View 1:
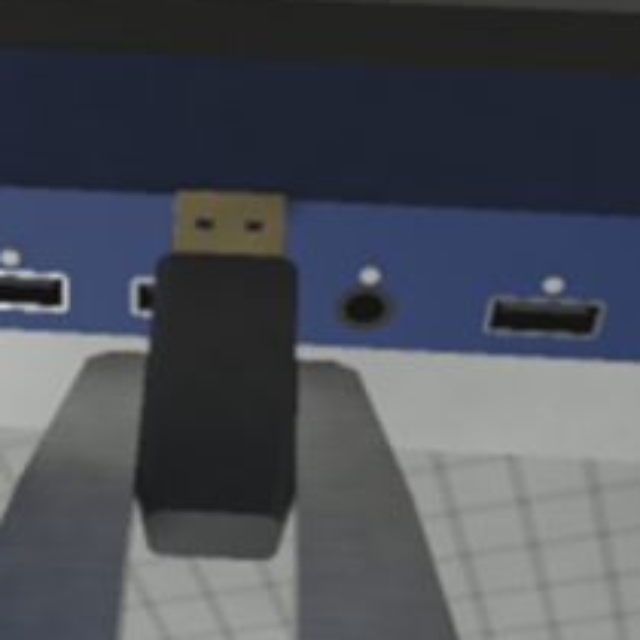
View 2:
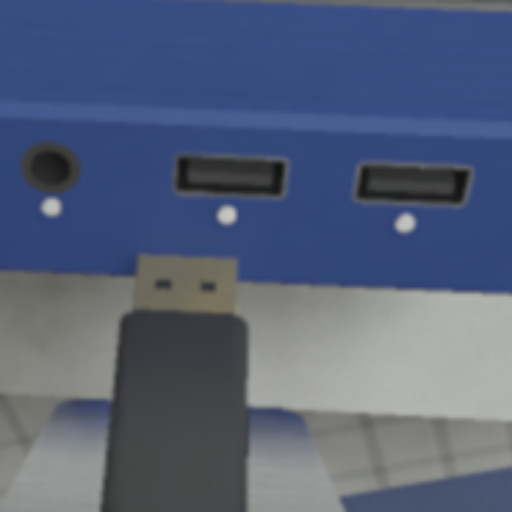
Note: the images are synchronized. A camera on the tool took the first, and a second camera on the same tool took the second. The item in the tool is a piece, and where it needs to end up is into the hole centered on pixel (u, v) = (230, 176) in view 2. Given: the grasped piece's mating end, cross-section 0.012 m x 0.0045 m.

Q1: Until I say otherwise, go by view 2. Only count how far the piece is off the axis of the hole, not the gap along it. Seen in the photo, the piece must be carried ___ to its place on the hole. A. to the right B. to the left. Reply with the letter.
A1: A
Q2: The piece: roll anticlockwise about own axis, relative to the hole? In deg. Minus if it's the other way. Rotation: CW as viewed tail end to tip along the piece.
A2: 0
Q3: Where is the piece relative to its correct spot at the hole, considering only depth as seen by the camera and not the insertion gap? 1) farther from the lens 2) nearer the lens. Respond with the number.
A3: 1
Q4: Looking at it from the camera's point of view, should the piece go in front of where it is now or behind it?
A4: front
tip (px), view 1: (230, 208)
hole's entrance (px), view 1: (187, 299)
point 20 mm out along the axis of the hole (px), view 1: (178, 421)
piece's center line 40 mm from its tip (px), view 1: (215, 475)
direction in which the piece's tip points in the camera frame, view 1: [0.08, -0.76, 0.65]
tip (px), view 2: (186, 270)
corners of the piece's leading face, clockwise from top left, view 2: (137, 253), (237, 257), (234, 287), (137, 283)
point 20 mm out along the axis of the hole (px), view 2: (227, 287)
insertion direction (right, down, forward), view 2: [0.08, -0.76, 0.65]
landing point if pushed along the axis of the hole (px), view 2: (186, 269)
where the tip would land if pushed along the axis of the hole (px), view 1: (230, 207)
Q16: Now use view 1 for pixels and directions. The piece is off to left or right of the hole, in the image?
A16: Right
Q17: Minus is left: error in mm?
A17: 4.2 mm
